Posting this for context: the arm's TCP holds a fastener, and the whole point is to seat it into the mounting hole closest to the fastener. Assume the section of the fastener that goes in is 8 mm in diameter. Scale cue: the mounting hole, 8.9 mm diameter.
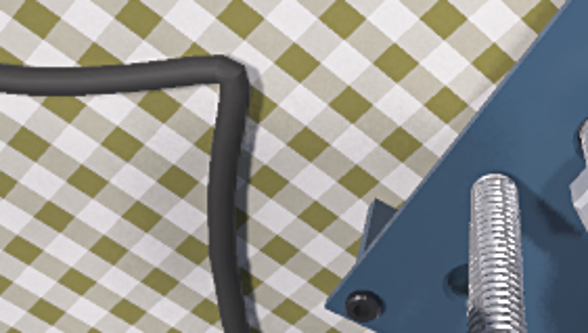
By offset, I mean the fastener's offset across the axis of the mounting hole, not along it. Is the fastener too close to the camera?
Yes.

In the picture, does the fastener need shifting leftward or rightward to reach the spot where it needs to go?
It needs shifting leftward.

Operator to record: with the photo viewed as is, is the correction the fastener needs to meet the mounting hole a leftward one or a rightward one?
Leftward
